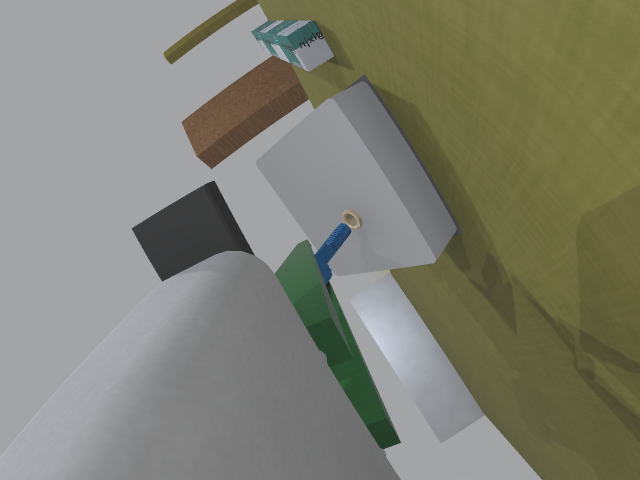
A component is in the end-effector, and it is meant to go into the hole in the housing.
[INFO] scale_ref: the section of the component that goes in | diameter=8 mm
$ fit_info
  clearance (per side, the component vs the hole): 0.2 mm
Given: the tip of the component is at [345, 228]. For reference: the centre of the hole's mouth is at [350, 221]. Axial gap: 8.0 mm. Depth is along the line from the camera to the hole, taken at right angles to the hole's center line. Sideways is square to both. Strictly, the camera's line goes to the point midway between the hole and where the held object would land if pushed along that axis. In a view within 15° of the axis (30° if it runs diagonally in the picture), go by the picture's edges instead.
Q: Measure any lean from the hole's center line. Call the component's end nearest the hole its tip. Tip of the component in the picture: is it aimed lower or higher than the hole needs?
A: higher

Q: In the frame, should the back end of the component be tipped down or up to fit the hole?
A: up

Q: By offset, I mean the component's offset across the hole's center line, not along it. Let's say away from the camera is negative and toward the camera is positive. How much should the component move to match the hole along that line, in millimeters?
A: -3 mm

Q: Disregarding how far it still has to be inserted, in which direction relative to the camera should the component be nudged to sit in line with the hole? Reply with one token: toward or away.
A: away
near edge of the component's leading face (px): [348, 225]
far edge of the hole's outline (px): [347, 224]
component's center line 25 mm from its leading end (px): [319, 261]
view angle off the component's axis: 56°
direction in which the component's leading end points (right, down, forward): [0.55, -0.67, 0.51]
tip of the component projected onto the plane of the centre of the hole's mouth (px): [353, 220]
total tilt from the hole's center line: 6°
